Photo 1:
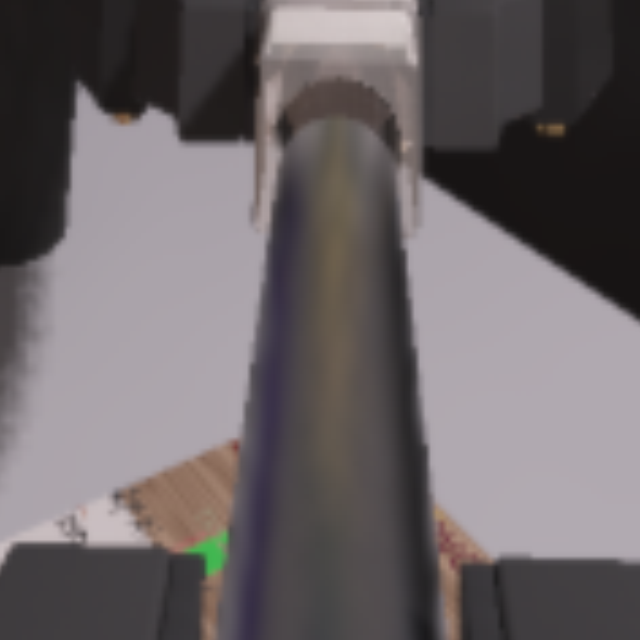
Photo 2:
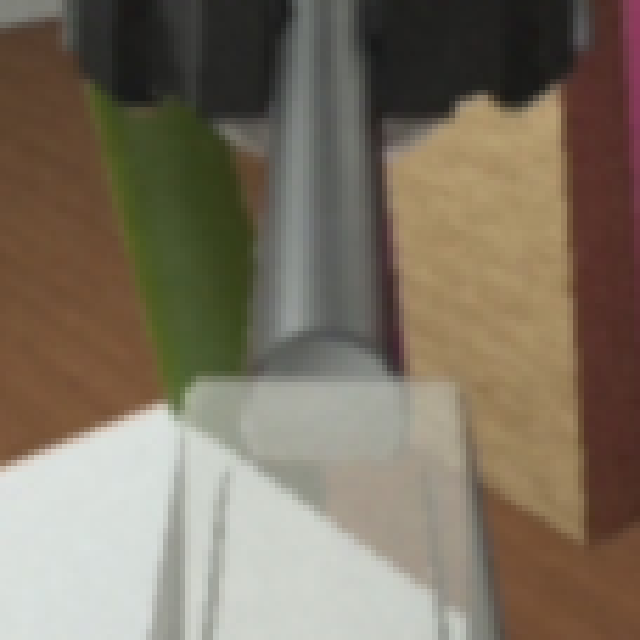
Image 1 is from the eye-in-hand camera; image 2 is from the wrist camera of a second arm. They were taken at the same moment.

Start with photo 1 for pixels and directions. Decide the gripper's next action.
It's lined up and straight, so slide it straight in.

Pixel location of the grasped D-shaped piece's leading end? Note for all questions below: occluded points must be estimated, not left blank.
(336, 180)

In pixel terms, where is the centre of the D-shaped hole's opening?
(337, 146)

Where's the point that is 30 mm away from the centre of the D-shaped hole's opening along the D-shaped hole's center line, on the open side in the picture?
(335, 252)

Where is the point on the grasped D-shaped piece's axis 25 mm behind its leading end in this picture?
(335, 279)

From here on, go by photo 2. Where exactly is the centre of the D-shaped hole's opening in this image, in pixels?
(325, 515)

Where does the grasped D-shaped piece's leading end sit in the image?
(325, 417)

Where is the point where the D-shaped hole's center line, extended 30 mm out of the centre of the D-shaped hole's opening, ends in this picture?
(325, 290)

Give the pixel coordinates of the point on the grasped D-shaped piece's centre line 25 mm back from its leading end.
(325, 256)

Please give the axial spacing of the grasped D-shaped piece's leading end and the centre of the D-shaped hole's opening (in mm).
11

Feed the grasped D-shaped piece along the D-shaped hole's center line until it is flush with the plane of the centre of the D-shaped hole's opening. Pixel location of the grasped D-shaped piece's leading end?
(325, 515)

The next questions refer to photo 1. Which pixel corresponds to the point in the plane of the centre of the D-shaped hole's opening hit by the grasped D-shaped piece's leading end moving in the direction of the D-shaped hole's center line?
(337, 146)

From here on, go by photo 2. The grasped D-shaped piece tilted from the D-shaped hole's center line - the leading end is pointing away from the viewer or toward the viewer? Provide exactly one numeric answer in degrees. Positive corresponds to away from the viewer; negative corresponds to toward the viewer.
0
